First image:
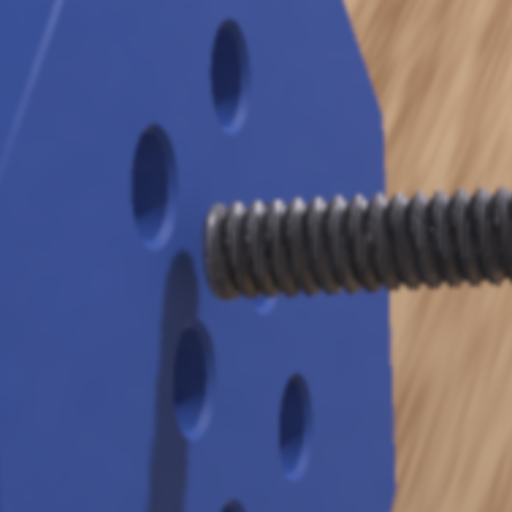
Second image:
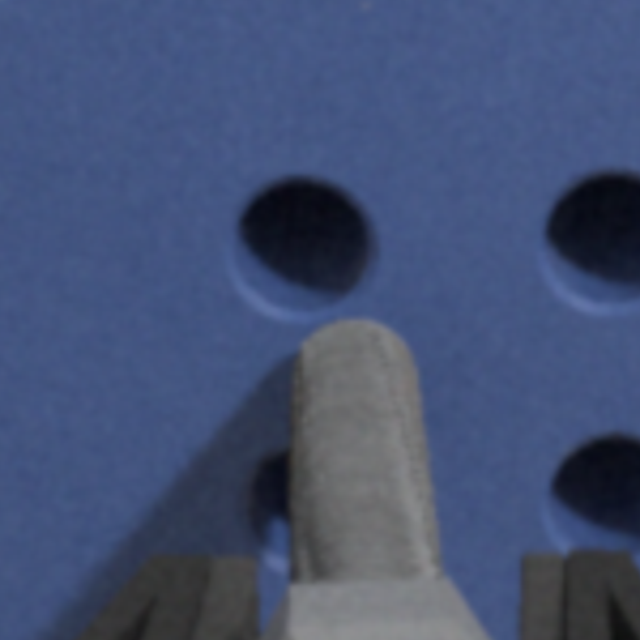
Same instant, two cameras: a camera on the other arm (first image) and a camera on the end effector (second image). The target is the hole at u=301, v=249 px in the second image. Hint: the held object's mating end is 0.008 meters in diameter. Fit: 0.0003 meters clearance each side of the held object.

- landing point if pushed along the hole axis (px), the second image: (355, 362)
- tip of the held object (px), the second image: (354, 376)
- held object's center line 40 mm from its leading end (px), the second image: (368, 626)
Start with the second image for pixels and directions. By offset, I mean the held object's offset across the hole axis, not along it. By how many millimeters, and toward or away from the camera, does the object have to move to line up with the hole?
7 mm toward the camera.
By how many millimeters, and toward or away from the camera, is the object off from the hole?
7 mm away from the camera.
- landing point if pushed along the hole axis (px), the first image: (185, 252)
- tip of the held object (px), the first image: (216, 252)
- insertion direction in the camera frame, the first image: [-0.97, 0.01, 0.25]
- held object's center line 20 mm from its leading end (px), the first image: (461, 238)
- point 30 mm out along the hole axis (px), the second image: (269, 417)
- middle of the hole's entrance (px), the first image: (155, 186)
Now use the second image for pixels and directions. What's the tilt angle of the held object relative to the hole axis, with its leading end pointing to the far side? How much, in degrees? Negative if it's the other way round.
2
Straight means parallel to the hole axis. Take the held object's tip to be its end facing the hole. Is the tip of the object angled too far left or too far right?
Too far left
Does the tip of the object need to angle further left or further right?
Further right
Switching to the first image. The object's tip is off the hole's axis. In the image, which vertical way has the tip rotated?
Down
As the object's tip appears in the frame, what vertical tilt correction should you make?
Tip tilted up
